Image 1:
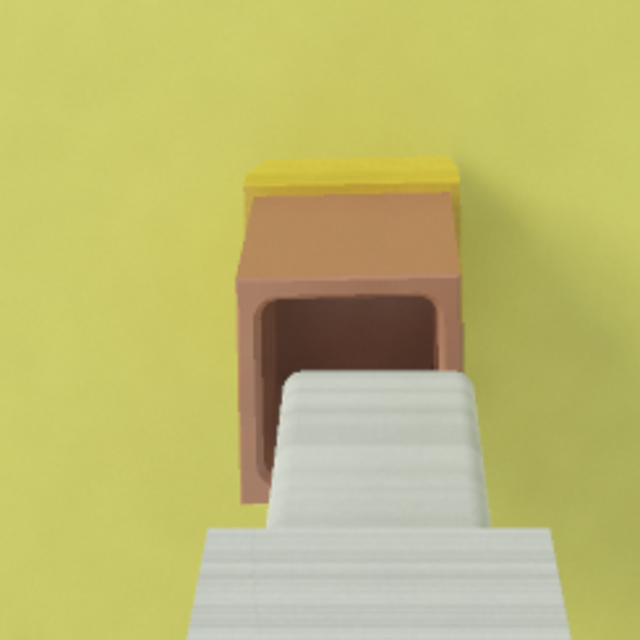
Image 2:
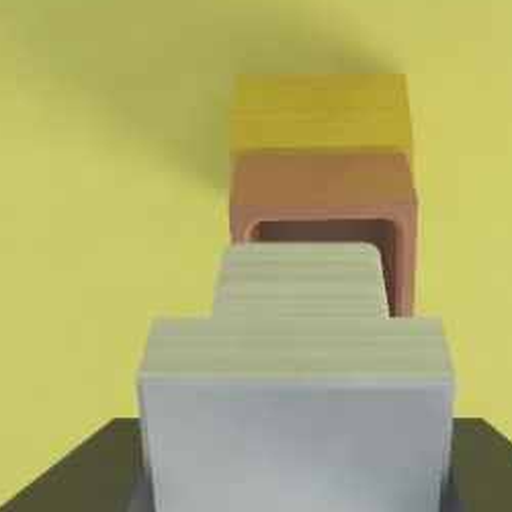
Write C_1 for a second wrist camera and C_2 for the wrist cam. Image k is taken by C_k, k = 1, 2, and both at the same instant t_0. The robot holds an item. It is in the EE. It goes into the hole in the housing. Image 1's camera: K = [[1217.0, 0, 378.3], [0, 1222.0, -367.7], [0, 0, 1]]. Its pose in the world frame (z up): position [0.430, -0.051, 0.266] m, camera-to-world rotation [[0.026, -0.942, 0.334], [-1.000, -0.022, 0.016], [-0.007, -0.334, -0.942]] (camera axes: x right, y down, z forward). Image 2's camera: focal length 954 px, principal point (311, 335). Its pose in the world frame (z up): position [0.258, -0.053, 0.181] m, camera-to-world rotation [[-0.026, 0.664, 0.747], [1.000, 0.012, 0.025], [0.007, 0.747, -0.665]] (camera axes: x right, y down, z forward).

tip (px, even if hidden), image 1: (378, 462)
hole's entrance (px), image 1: (350, 390)
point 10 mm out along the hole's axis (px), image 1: (348, 434)
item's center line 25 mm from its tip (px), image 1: (378, 606)
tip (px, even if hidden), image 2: (301, 311)
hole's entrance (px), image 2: (324, 288)
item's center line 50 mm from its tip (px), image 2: (297, 492)
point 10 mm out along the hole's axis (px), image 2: (325, 313)
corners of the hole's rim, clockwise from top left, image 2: (249, 223), (398, 220), (395, 349), (256, 352)
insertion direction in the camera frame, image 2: [0.00, -0.48, 0.88]
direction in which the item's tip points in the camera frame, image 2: [0.00, -0.48, 0.88]
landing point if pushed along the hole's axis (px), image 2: (301, 279)
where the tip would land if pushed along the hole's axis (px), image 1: (378, 404)

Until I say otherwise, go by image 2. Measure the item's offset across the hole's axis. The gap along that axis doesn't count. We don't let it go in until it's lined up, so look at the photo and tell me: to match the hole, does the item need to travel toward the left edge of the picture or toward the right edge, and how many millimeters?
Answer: Toward the right edge, 4.2 mm

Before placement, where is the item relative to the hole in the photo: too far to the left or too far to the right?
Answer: It's too far to the left.

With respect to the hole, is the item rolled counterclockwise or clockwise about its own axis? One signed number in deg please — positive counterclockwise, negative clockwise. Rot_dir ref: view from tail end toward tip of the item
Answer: -1

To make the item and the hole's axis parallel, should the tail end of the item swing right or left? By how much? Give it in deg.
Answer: 0°
